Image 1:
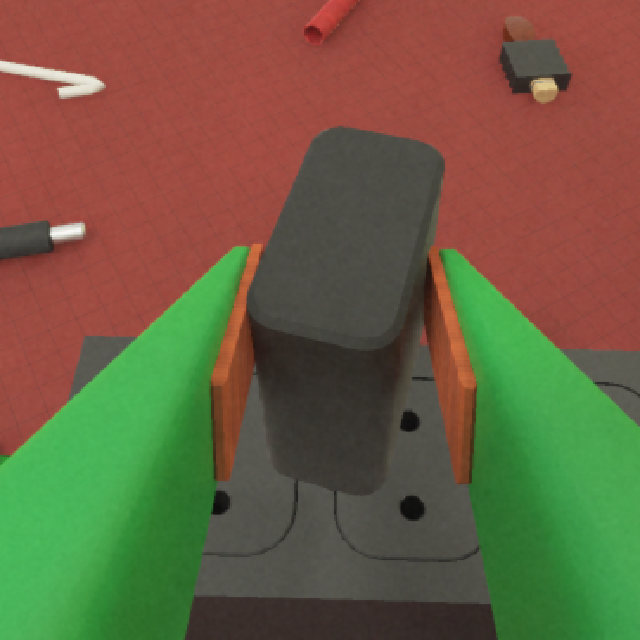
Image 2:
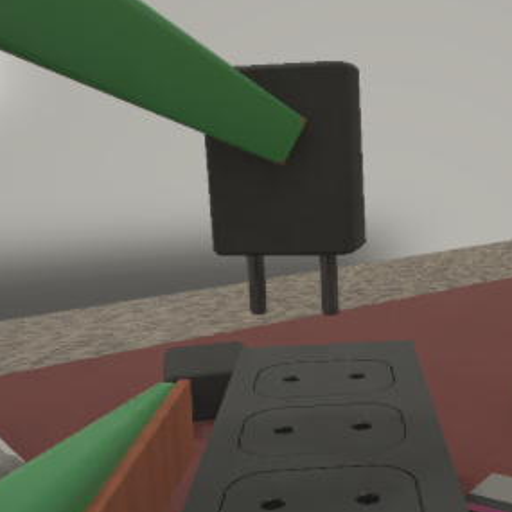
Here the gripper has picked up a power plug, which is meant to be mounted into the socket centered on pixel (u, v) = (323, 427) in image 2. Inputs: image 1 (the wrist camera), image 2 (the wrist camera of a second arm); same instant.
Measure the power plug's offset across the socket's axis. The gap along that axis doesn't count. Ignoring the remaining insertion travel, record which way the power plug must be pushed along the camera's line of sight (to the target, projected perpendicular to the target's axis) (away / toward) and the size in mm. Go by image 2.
Toward, 14.3 mm
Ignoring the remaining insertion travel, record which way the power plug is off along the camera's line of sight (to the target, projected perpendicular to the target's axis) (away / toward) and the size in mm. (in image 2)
Away, 14.3 mm
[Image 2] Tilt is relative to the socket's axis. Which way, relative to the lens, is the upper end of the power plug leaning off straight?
Away from the lens
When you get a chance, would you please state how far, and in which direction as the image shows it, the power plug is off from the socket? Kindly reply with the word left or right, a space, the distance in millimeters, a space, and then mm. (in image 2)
left 5.4 mm
